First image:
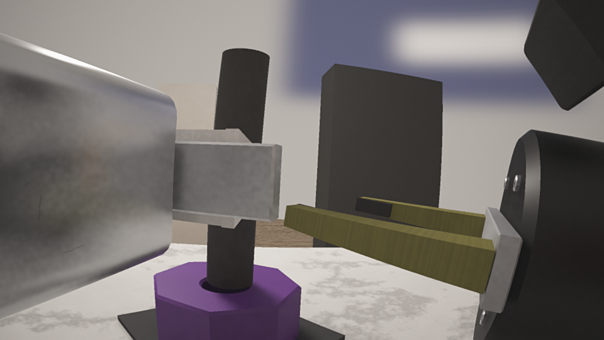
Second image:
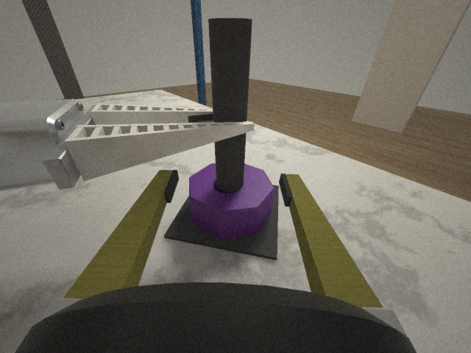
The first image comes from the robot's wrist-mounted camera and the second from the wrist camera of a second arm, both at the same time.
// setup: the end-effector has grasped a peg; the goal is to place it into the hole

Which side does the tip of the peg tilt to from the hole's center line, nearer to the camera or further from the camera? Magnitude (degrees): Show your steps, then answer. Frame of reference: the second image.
Tip at (230, 183)
50 mm back along its center line: (230, 128)
If it were straight, that would be at (230, 127)
The difference has a component of 0.8 px nearer to the camera
At about 0.49 px/mm, that's 0.8 / 0.49 = 1.6 mm
Its tail end leans asin(1.6 / 50) = 2° that way, so its tip points further from the camera
Answer: 2° further
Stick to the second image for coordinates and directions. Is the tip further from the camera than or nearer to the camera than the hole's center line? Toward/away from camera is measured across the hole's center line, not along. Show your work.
The second image: tip at (230, 183), hole at (227, 183)
The first image: tip at (229, 280), hole at (225, 283)
Let g be the gap along the axis, d the offset away from the second image's camera, and s the offset to the right in the second image
s ≈ 2.1 mm
In the second image it looks 0.6 mm out along the axis: 0.81 g + 0.59 d = 0.6
In the first image it looks 2.1 mm across the axis (right is positive): -0.75 d + 0.67 s = 2.1
Solving: g = 1.4 mm, d = -0.9 mm
Answer: Nearer
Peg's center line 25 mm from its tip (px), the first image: (231, 232)
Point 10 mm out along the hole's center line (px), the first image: (225, 264)
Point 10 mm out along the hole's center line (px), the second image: (227, 174)
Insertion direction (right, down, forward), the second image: [-0.01, 0.83, 0.55]
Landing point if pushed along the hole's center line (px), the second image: (230, 184)
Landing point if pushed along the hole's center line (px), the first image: (229, 283)
